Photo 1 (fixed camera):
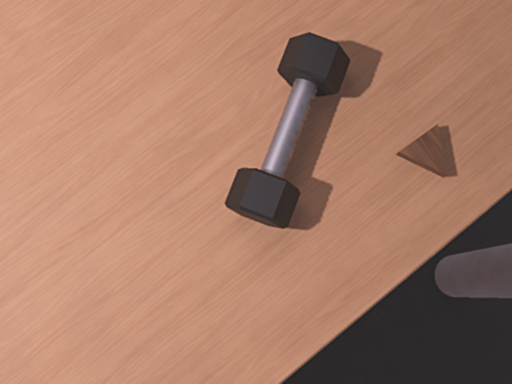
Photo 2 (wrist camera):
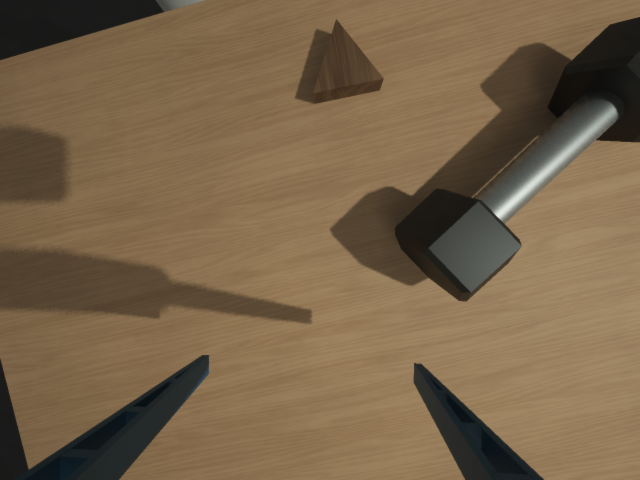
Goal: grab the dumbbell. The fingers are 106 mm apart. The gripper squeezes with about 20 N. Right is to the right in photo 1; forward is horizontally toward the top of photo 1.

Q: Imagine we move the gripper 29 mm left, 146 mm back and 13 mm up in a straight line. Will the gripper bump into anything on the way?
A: No
